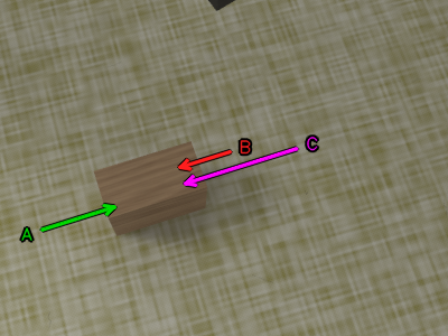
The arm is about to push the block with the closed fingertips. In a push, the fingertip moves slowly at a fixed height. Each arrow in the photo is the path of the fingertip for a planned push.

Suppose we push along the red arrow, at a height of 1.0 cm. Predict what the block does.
It slides, and turns counterclockwise by about 15° (seen from above).
